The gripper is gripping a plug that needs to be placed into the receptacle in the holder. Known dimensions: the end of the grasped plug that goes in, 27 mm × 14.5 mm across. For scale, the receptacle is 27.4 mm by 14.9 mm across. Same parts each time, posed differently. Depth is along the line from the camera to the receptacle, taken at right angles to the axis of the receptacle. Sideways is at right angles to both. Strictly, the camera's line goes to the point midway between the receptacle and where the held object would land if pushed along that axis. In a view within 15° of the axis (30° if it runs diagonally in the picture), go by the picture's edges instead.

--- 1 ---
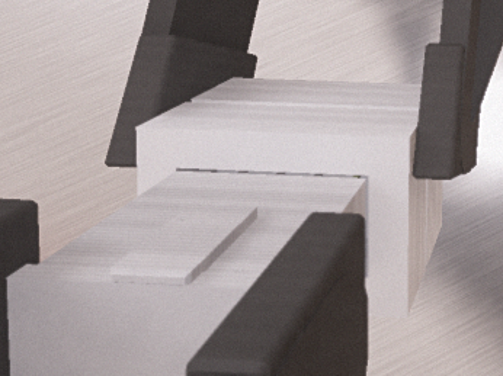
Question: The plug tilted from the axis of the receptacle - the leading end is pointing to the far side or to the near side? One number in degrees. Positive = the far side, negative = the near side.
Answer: 0.0

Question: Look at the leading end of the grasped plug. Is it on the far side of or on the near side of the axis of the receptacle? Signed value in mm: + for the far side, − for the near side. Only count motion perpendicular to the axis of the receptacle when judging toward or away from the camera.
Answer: 0.0

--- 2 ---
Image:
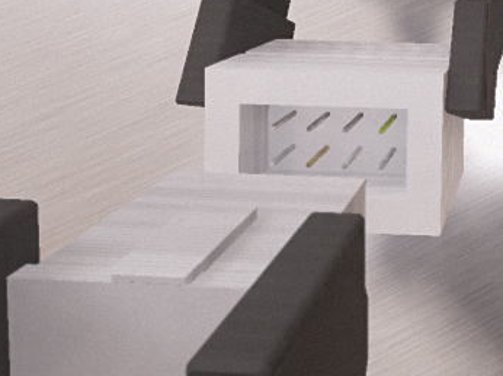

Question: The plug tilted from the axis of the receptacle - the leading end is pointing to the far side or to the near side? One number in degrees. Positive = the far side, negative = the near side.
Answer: -1.7

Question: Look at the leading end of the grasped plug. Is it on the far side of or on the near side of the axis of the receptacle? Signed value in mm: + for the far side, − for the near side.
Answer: +5.5

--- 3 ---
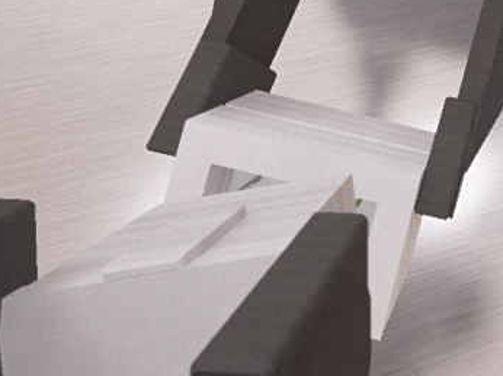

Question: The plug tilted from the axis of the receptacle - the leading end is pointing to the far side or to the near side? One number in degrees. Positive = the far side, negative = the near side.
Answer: -0.1

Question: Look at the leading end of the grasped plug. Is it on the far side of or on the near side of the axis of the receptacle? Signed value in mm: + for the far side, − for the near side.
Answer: -3.9

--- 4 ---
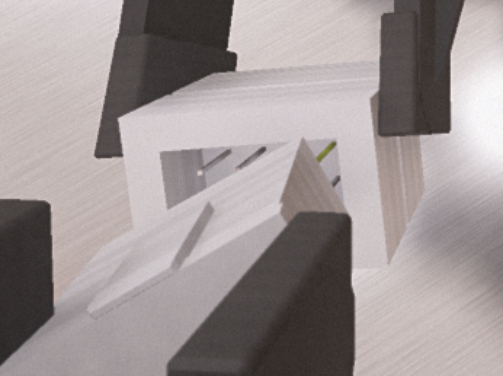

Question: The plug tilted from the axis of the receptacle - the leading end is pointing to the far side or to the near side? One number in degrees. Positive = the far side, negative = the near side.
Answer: +14.5

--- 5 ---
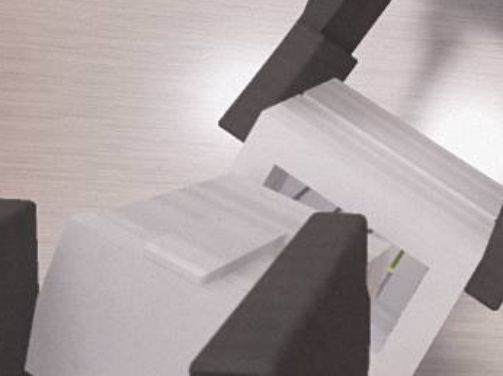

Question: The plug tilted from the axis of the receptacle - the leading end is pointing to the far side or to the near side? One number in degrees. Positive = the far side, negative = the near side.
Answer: +1.6

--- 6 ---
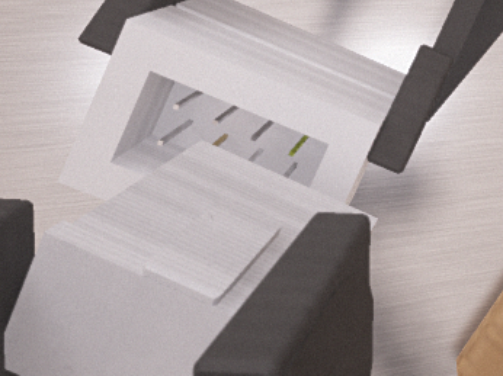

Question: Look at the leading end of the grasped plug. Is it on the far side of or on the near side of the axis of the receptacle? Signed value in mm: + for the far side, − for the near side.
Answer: +0.3

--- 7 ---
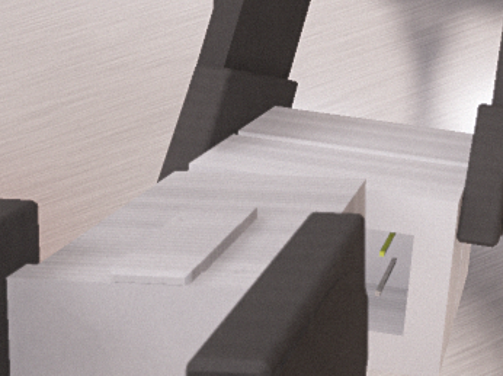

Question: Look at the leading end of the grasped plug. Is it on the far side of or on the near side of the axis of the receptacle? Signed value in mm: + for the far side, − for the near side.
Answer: -1.9

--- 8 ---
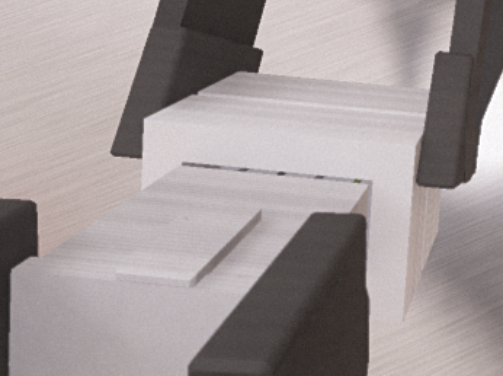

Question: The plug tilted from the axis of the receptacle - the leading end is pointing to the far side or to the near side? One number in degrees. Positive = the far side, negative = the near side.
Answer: -0.1

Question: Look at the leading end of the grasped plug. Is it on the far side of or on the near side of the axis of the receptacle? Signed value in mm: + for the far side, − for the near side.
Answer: -0.1
